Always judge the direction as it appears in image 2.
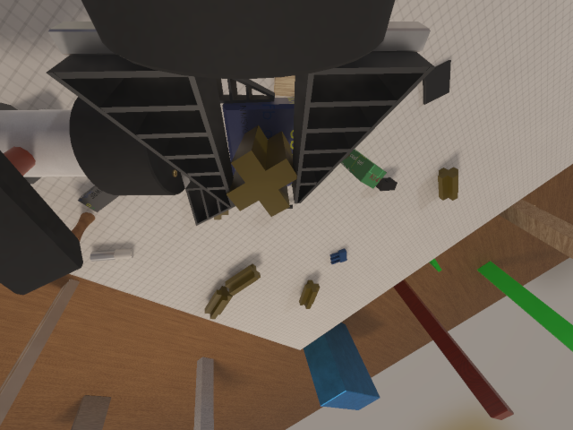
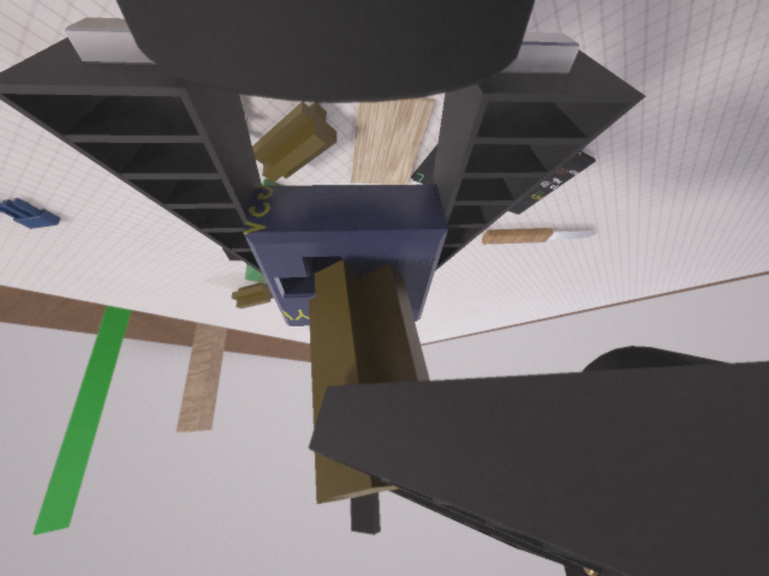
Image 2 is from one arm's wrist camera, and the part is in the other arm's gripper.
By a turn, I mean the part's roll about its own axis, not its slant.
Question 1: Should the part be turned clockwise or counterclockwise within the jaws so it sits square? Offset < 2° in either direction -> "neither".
Clockwise
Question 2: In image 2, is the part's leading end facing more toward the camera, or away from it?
Away
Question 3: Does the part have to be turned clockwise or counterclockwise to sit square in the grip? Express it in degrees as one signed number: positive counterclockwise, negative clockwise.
-30
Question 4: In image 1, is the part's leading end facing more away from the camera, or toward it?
Away
